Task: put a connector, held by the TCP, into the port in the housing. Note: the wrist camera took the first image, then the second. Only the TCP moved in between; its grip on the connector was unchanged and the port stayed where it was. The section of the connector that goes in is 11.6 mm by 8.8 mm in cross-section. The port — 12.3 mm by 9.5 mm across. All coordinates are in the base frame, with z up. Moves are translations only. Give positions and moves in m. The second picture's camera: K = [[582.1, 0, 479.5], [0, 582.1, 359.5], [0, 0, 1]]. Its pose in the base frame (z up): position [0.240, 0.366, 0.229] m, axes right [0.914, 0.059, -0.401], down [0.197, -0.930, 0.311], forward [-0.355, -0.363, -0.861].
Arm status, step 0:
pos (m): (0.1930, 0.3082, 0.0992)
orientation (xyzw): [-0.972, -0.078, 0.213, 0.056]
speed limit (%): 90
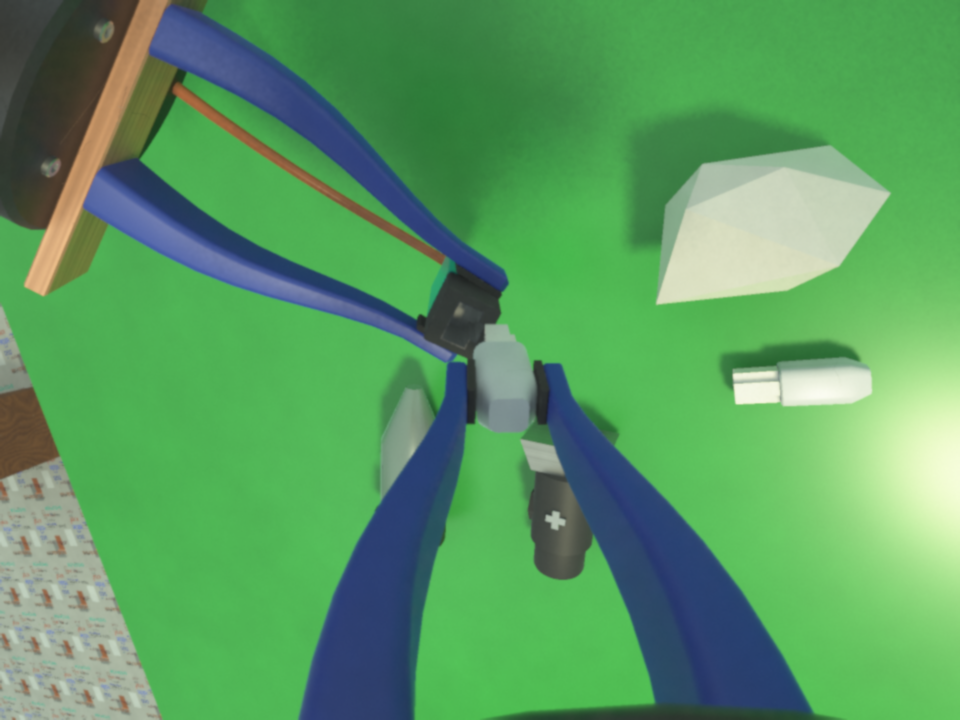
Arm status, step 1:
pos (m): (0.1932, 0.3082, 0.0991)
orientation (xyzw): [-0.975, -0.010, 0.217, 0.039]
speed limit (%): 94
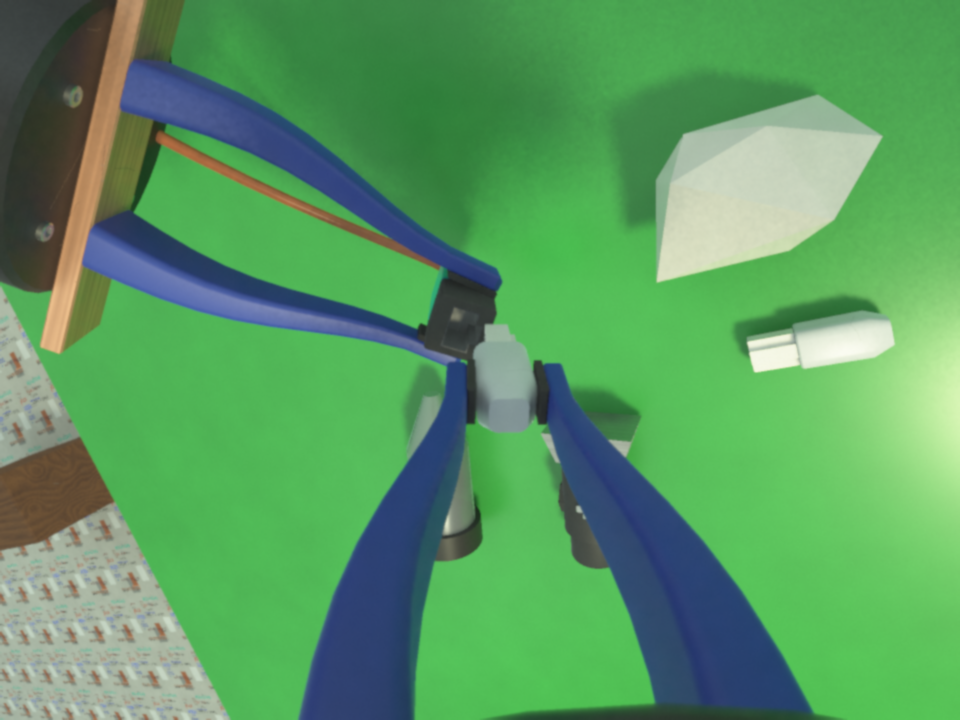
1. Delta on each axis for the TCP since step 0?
(0.0002, 0.0000, -0.0001)
